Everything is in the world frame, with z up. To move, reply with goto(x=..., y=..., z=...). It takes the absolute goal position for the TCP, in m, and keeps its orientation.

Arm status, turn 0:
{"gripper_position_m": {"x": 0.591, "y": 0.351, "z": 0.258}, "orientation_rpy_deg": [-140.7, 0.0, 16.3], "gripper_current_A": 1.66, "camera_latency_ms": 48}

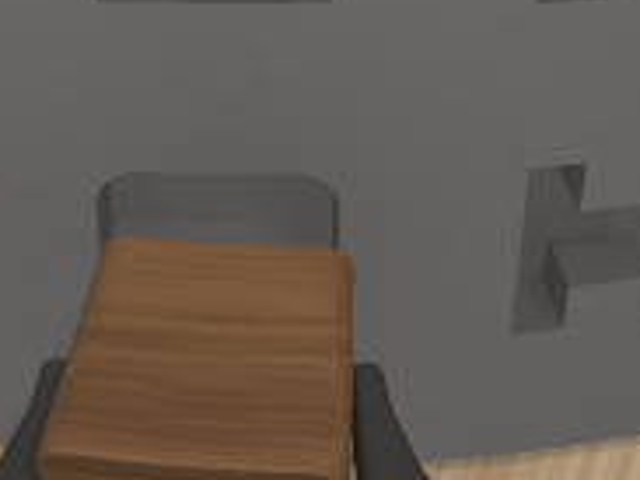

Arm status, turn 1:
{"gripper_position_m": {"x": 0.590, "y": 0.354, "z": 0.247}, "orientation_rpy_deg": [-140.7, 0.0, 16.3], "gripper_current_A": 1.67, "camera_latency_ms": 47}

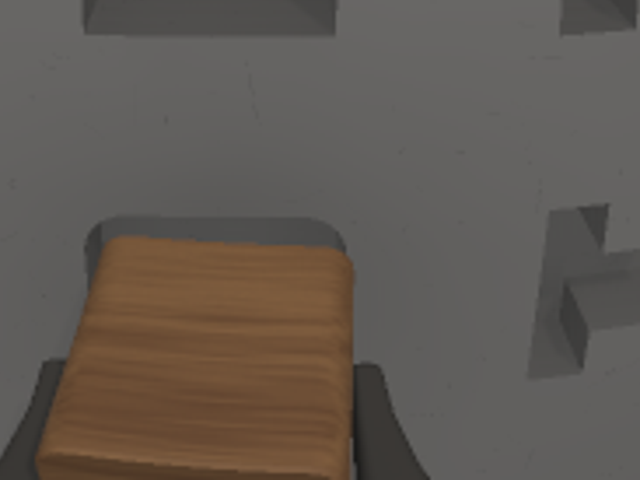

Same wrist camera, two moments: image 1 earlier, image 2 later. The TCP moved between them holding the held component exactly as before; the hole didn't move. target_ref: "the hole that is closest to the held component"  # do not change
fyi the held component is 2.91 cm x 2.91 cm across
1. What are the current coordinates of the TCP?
{"x": 0.590, "y": 0.354, "z": 0.247}

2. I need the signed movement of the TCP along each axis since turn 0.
{"x": -0.001, "y": 0.003, "z": -0.011}

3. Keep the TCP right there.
goto(x=0.590, y=0.354, z=0.247)
